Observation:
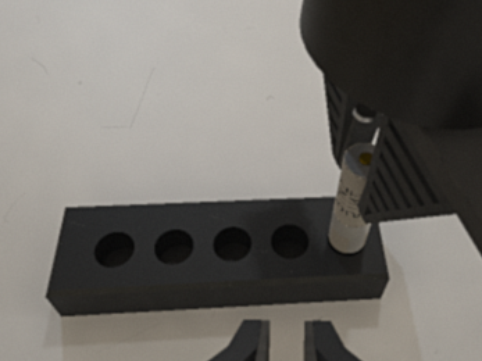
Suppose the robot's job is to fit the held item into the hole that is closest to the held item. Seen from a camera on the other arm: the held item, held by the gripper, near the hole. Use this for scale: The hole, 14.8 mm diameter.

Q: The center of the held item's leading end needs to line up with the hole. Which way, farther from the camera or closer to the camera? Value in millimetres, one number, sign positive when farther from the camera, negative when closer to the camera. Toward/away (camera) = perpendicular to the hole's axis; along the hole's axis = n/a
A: 0
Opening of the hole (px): x=346, y=238
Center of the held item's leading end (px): x=347, y=236
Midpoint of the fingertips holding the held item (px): x=360, y=185
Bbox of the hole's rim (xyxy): [327, 221, 365, 256]
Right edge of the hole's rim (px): x=364, y=243
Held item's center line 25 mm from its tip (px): x=355, y=202
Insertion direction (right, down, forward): [-0.05, 0.63, 0.78]
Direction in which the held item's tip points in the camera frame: [-0.04, 0.63, 0.78]
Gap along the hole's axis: 2 mm
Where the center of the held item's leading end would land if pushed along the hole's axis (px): x=346, y=238
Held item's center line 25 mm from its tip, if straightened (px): x=356, y=202
